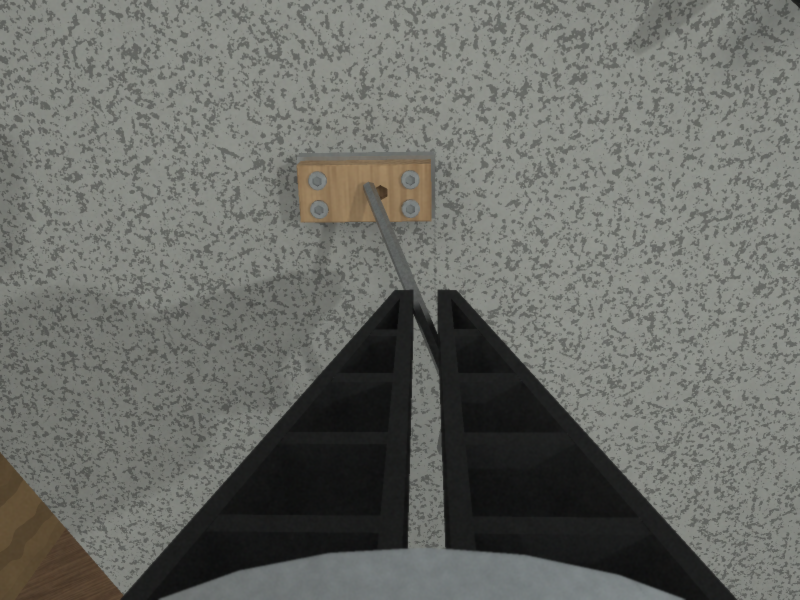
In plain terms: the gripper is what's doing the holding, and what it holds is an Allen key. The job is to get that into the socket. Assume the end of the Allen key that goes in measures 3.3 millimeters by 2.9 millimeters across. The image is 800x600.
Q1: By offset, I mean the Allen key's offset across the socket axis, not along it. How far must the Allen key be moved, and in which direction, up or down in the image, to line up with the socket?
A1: 2.2 mm down
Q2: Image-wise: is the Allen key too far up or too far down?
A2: Too far up
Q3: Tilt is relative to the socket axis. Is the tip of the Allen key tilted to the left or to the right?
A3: The tip is tilted to the left.
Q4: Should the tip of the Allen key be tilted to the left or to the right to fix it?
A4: The tip should be tilted to the right.
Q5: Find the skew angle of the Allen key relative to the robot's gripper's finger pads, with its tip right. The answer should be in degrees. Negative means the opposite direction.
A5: -18.2
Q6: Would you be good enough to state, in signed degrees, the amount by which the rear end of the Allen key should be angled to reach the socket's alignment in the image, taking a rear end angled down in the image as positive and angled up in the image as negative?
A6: -27.4°
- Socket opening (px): (380, 192)
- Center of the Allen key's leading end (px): (368, 186)
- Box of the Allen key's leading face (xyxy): [362, 181, 373, 190]
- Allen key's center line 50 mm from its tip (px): (429, 333)
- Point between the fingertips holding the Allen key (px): (425, 306)
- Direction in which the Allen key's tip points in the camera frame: [-0.29, -0.74, 0.61]
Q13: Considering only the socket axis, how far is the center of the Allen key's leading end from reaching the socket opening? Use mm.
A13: Can't tell exactly from nearly end-on: roughly 0 to 11 mm. A look from the side would help.
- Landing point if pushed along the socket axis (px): (368, 184)
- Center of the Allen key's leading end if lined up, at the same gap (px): (380, 194)
